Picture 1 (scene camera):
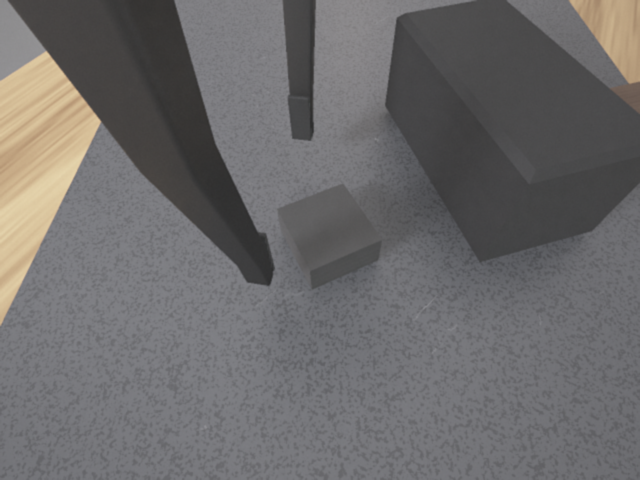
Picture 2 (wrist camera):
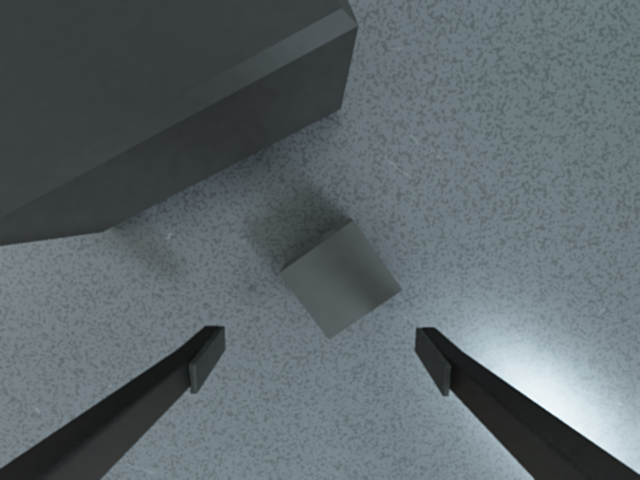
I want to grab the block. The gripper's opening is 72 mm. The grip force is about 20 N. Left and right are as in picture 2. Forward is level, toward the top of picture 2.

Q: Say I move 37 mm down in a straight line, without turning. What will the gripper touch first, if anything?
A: The table
